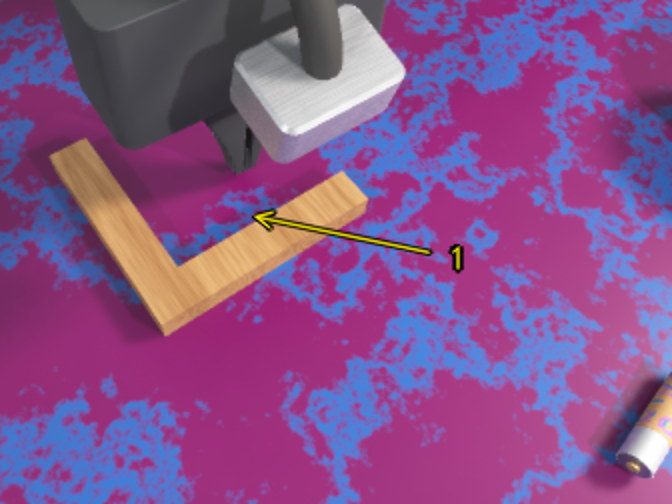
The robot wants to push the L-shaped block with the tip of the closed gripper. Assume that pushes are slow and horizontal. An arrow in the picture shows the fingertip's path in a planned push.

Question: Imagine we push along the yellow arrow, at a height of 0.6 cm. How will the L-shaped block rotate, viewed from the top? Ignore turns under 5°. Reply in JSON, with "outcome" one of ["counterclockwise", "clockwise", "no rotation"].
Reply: {"outcome": "counterclockwise"}
